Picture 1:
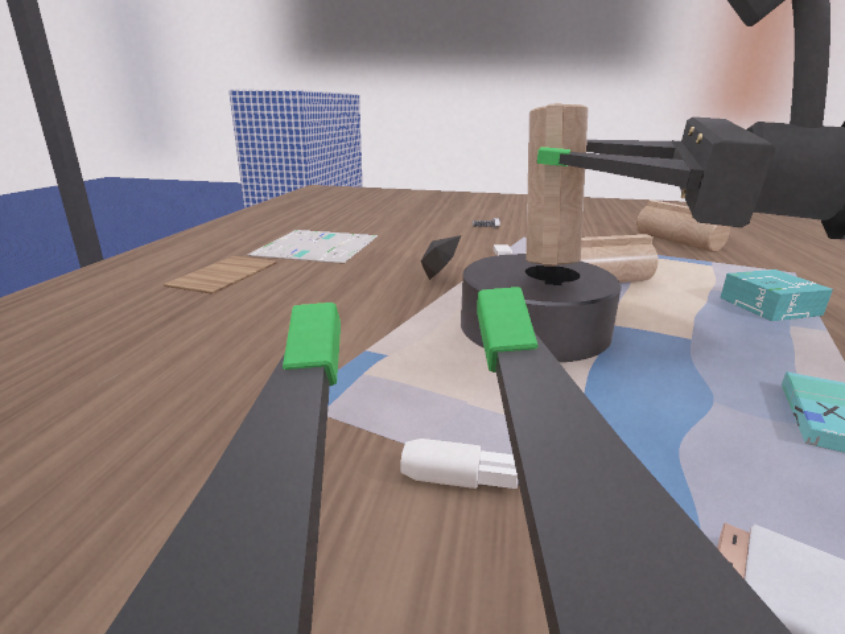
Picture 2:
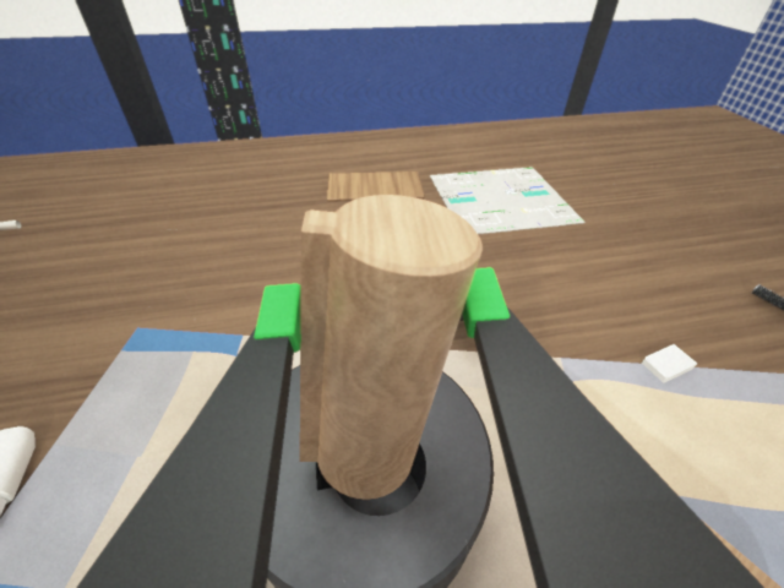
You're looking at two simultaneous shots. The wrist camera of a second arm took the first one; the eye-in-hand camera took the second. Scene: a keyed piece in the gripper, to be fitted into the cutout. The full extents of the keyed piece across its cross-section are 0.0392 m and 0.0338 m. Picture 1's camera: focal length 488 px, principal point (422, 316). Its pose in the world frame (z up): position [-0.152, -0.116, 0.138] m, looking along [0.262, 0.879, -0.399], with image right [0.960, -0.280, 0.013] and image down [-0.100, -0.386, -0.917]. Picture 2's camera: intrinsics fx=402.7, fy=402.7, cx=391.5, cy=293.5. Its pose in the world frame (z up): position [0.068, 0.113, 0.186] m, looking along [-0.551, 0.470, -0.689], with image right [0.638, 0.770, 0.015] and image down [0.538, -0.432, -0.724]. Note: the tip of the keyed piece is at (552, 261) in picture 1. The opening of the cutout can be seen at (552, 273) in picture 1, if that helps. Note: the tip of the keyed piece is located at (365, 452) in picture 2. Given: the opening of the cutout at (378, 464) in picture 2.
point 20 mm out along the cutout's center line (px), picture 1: (556, 243)
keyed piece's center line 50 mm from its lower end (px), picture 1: (555, 179)
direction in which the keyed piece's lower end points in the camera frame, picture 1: [0.03, 0.97, 0.25]
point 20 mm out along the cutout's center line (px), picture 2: (378, 438)
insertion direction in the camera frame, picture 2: [-0.01, 0.72, 0.69]
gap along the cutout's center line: 10 mm
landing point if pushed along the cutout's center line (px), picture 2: (365, 464)
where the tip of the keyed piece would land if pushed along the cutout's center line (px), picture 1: (551, 275)
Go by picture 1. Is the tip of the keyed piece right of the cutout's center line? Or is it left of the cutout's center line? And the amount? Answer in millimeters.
left, 1 mm
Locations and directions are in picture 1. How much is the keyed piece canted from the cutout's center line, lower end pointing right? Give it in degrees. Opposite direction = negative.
5
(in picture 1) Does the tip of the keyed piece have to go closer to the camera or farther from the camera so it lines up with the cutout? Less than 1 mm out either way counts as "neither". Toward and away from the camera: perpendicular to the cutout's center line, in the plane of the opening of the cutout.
farther
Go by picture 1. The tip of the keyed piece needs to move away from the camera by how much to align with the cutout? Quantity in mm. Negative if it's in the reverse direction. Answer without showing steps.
5
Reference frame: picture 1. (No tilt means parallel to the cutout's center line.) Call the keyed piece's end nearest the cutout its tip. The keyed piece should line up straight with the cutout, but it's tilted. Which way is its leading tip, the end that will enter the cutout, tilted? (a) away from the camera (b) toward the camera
b
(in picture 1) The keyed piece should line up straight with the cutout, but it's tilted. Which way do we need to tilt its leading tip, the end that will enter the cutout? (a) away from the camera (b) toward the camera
a
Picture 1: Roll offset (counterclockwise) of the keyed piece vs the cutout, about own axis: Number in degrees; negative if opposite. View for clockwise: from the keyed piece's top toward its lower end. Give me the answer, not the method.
-8
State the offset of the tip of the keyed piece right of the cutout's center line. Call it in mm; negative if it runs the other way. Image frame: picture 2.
-5
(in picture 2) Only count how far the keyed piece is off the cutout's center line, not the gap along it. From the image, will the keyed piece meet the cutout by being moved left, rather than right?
No
